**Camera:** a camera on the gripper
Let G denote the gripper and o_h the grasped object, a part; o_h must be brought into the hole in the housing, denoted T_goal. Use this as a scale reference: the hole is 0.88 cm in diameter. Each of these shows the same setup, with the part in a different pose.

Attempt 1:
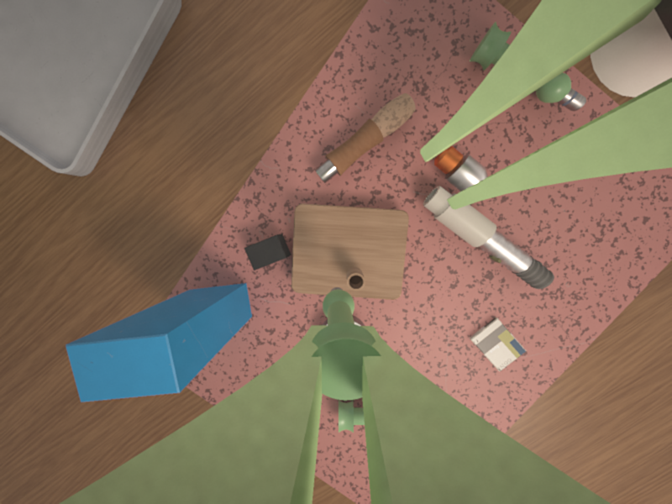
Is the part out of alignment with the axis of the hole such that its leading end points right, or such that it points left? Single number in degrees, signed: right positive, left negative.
-4

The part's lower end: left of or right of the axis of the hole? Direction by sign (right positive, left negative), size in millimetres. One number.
-12

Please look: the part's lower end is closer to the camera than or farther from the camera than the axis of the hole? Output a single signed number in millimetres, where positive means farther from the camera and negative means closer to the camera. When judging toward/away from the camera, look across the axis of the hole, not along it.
+4

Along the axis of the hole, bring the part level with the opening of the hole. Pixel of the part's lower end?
[337, 290]

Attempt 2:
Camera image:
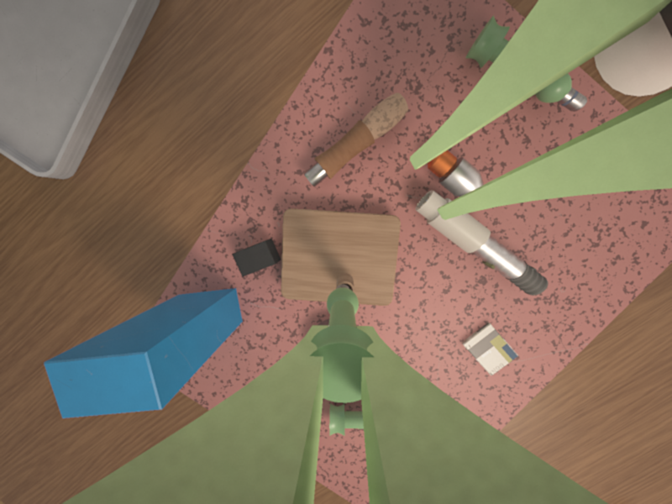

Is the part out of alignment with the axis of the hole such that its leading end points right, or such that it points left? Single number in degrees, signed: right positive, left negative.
0

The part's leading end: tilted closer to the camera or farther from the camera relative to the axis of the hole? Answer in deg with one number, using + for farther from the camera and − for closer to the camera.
0

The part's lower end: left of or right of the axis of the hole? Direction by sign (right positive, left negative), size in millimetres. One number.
-2

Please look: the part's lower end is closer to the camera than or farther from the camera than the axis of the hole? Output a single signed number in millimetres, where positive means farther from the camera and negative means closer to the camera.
-1

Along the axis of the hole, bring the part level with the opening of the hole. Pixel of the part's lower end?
[342, 288]

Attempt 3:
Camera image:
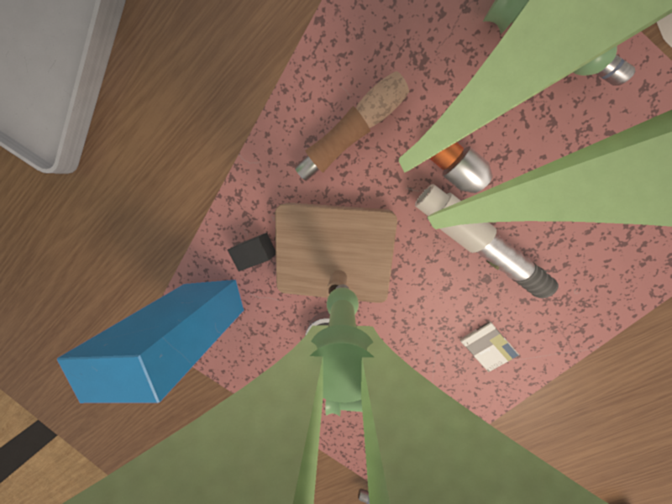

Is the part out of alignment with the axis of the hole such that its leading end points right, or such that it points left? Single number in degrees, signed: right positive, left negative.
-3

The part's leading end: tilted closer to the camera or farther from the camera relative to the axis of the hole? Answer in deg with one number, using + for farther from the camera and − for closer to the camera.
+8

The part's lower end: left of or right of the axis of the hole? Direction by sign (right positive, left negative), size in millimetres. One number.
+4

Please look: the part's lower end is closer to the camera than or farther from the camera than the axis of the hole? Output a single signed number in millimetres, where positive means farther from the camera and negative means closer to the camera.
-2

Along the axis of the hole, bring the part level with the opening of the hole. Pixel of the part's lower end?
[342, 289]

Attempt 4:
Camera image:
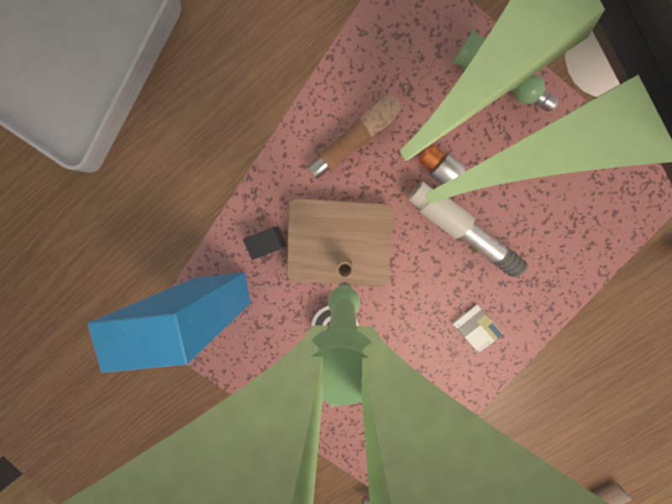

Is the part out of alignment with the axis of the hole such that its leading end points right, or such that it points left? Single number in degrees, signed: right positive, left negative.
+1

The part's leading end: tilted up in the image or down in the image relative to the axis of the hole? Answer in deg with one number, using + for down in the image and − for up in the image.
-3

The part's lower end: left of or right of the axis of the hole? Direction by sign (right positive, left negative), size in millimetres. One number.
0

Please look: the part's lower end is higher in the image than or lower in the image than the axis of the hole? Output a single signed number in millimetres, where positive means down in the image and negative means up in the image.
+5

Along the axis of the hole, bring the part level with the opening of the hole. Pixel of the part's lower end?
[344, 277]

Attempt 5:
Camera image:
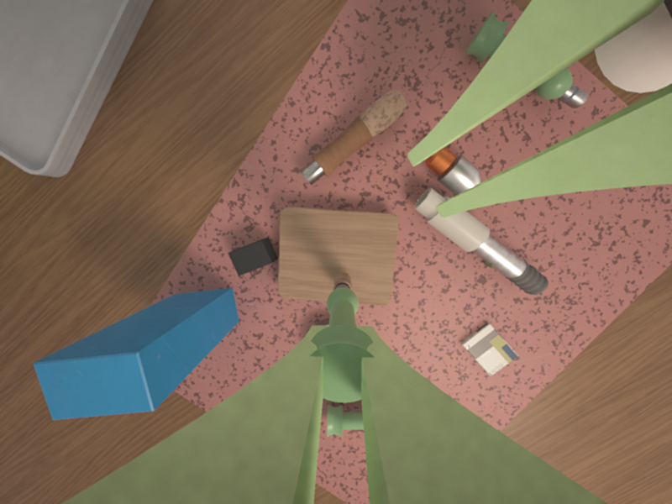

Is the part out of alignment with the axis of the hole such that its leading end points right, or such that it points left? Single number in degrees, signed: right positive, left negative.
0

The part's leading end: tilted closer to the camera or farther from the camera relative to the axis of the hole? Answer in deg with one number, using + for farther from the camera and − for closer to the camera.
0

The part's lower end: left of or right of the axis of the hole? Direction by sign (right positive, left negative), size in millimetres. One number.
0

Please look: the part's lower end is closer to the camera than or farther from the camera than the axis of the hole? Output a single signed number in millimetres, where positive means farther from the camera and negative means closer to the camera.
0

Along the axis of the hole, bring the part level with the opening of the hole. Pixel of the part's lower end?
[342, 289]
